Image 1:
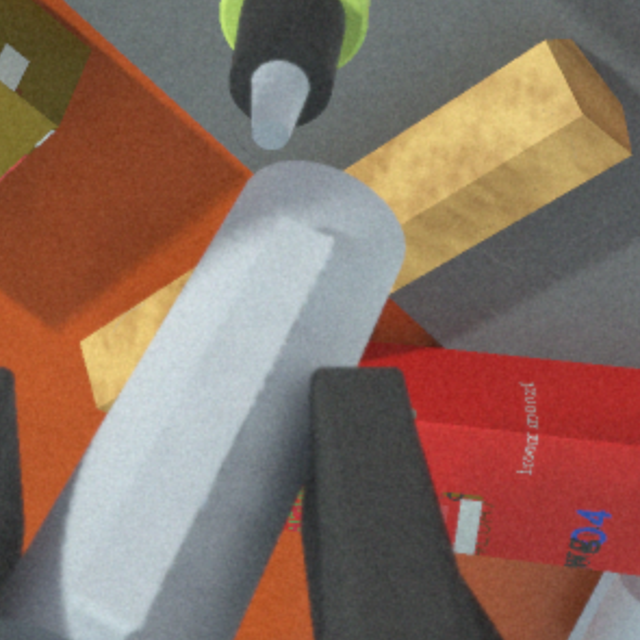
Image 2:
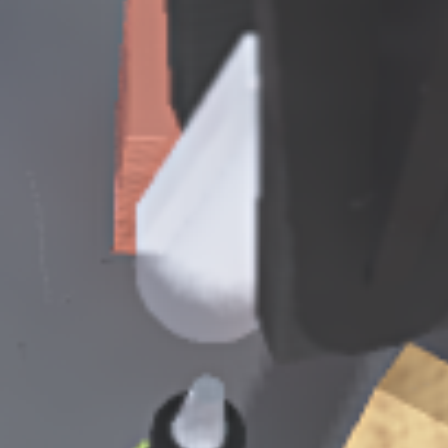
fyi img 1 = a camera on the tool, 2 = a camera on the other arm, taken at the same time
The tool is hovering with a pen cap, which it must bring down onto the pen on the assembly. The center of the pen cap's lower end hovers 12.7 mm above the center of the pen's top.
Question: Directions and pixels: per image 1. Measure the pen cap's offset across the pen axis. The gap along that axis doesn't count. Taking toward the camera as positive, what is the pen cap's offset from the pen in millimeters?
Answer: 0.7 mm

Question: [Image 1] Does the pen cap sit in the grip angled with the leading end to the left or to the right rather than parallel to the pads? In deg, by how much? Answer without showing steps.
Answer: Right, 25.5°

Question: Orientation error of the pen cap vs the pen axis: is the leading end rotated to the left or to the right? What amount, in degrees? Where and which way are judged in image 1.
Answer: Right, 14.8°

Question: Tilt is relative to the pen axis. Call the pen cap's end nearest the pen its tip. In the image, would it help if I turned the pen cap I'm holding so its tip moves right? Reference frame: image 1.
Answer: No

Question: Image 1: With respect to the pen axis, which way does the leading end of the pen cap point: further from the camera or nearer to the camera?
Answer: Nearer

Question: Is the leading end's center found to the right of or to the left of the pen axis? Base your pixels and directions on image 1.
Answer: Right

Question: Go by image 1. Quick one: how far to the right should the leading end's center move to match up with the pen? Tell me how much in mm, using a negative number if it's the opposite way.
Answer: -5.7
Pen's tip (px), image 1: (270, 135)
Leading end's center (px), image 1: (322, 225)
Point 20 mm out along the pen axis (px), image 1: (243, 277)
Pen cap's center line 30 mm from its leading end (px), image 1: (170, 516)
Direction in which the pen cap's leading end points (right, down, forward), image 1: [0.43, -0.60, 0.68]
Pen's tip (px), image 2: (208, 390)
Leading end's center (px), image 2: (205, 274)
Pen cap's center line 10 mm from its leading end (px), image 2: (236, 236)
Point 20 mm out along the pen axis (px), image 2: (232, 278)
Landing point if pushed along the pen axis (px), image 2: (191, 344)
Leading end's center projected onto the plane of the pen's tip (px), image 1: (333, 139)
